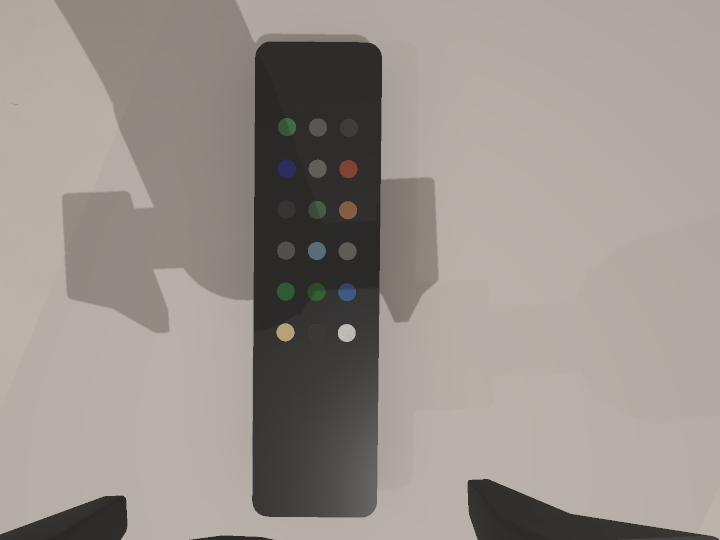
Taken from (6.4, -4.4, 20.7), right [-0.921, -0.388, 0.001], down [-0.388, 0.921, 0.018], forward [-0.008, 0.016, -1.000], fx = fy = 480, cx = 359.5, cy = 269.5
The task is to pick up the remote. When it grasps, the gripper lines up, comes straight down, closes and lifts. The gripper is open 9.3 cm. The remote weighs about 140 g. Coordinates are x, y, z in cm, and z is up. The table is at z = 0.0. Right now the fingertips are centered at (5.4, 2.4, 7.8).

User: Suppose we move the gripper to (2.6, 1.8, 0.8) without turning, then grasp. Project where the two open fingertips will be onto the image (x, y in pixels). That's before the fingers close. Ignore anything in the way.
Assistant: (276, 438) and (498, 428)

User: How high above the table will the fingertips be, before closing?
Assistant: 0.8 cm

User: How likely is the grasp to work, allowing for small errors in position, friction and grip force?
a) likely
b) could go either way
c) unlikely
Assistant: c

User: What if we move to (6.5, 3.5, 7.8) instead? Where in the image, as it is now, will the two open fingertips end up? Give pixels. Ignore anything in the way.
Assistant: (75, 532) and (416, 517)

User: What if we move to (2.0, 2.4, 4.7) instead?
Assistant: (264, 503) and (540, 491)

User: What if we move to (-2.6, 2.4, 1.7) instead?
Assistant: (385, 510) and (617, 499)

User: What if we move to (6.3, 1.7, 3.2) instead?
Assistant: (171, 421) and (425, 409)
